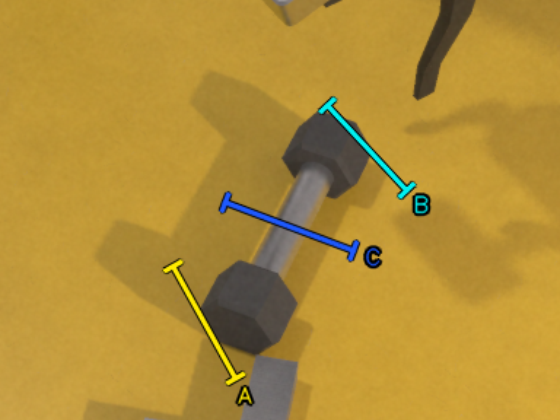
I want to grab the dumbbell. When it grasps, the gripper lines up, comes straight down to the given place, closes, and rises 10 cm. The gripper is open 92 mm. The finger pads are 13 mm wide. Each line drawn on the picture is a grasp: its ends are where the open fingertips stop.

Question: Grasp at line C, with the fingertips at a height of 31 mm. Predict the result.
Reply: It slips out of the fingers as they lift.
